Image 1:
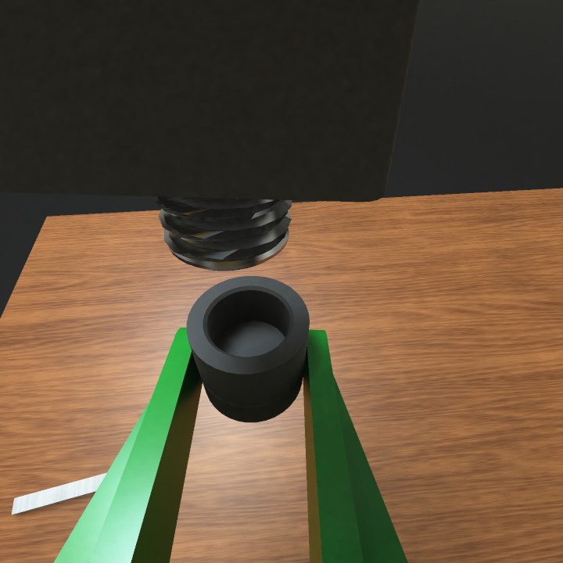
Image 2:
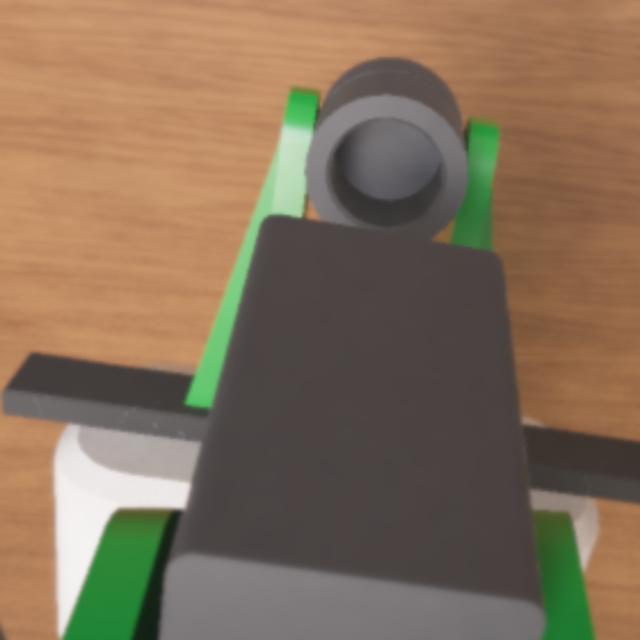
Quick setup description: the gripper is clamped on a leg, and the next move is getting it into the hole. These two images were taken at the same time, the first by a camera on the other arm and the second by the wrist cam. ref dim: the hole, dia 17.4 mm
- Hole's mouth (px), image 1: [248, 318]
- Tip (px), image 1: [229, 236]
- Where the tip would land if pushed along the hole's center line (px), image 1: [244, 351]
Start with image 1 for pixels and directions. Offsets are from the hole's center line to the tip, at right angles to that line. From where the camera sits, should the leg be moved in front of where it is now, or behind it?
behind
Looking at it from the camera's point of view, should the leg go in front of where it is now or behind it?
behind
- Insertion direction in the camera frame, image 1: [-0.01, 0.70, 0.71]
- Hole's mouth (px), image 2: [386, 176]
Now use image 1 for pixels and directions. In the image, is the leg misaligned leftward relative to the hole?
Yes
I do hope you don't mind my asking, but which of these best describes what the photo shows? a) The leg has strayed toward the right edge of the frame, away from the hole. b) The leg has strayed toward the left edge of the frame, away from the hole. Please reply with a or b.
b
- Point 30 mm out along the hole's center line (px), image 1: [236, 187]
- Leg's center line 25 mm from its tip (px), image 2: [361, 392]
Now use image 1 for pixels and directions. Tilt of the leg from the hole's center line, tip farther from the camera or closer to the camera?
Closer
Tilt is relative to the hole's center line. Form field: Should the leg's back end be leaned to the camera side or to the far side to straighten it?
The back end should be leaned 6° to the camera side.
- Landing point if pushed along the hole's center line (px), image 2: [377, 223]
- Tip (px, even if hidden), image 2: [368, 304]
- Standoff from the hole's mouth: 27.3 mm
